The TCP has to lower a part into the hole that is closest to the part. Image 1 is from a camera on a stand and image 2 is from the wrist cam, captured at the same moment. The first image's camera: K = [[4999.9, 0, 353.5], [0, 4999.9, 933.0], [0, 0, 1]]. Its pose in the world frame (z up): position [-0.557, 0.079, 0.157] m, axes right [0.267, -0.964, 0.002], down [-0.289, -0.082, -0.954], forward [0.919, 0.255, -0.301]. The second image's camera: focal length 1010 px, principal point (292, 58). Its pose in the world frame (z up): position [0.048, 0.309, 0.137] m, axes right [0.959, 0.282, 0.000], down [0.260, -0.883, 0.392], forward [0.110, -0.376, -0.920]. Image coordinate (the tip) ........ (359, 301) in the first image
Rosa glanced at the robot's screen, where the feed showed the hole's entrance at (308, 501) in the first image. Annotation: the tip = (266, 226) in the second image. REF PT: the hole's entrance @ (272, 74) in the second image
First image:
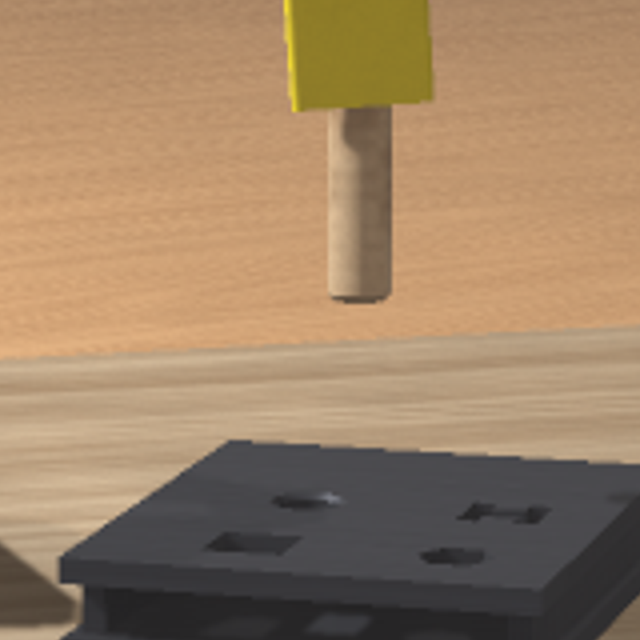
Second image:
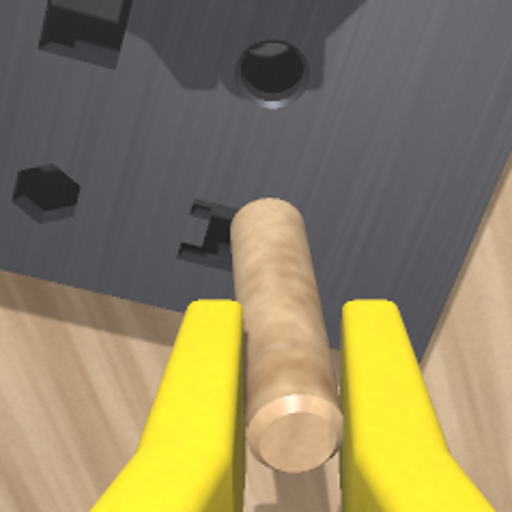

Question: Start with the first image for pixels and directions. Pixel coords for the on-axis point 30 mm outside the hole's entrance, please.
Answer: (307, 274)
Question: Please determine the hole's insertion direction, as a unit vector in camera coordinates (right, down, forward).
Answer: [0.00, 0.95, 0.30]
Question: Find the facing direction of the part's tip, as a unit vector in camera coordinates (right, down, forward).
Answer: [0.00, 0.98, 0.20]
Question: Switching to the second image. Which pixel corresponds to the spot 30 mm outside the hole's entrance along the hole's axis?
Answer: (267, 189)
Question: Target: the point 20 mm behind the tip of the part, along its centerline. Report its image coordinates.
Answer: (283, 341)
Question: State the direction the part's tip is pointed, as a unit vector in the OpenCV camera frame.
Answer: [-0.10, -0.39, 0.92]
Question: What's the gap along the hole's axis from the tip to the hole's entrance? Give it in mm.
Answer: 26.5 mm
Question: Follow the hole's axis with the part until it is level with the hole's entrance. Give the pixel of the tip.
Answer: (271, 119)
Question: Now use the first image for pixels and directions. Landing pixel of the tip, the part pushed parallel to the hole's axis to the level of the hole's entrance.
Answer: (359, 501)
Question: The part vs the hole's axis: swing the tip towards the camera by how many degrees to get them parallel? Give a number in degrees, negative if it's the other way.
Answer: -6
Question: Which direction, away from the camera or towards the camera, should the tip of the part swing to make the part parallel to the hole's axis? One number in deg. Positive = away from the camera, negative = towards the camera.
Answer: 6
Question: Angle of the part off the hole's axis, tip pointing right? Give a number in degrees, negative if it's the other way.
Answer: 0
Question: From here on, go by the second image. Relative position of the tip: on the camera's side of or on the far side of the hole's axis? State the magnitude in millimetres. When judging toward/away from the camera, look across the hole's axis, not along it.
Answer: 6.7 mm to the far side
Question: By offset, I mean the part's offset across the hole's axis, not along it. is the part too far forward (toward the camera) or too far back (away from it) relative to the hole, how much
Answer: too far back, 6.7 mm
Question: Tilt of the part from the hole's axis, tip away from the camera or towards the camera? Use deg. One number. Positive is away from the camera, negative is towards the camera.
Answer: 0
